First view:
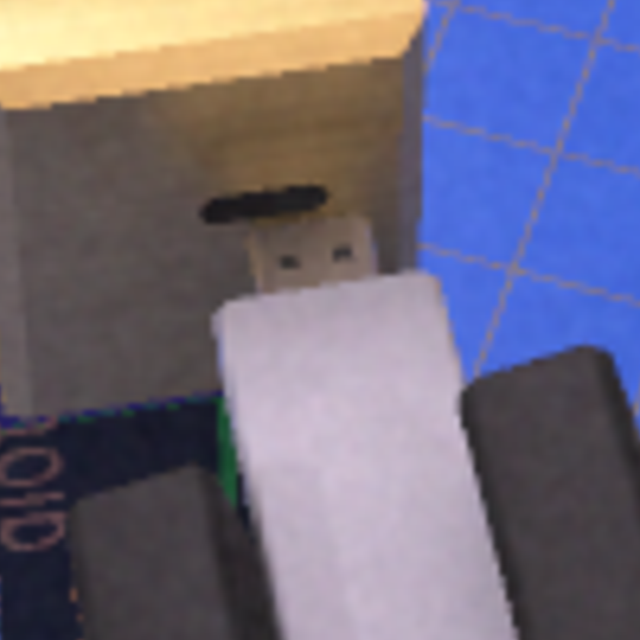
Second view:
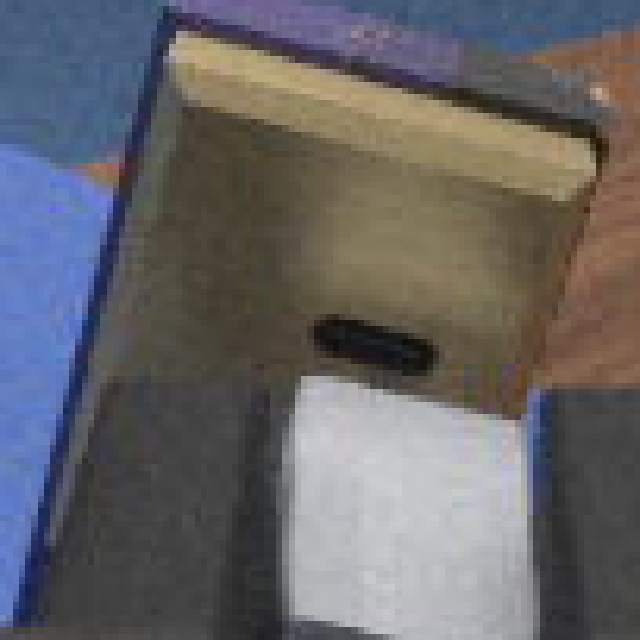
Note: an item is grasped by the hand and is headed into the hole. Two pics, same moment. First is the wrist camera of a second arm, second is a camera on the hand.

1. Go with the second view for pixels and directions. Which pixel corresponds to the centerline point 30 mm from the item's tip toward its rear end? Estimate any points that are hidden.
(401, 600)
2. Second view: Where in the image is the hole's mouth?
(375, 346)
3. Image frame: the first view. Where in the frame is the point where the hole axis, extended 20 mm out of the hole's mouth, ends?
(318, 448)
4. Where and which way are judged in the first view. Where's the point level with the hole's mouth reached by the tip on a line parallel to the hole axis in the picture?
(306, 225)
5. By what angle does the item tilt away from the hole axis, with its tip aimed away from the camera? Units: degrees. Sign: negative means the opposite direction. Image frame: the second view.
0
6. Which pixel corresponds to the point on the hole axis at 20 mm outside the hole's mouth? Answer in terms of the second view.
(369, 468)
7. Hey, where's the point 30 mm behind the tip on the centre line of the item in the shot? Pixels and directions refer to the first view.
(394, 606)
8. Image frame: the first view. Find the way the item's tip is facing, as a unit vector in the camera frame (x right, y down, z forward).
[-0.16, -0.70, 0.70]
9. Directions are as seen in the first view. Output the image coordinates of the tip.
(307, 230)
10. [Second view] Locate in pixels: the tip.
(403, 397)
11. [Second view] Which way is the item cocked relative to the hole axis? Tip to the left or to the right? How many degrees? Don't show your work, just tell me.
0°
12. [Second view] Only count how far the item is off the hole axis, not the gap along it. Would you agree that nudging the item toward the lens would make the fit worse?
No
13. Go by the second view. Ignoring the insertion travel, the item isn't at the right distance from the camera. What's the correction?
Bring it closer to the camera.
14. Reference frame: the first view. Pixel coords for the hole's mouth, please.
(264, 204)
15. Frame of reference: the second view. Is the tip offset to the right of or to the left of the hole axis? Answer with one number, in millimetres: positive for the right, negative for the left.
2.1
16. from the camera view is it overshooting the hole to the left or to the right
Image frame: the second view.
to the right
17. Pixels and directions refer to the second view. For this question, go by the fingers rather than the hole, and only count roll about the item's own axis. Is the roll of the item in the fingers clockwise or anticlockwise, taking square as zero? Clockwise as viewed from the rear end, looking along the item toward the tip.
clockwise
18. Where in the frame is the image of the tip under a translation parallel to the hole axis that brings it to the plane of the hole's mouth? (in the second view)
(403, 394)
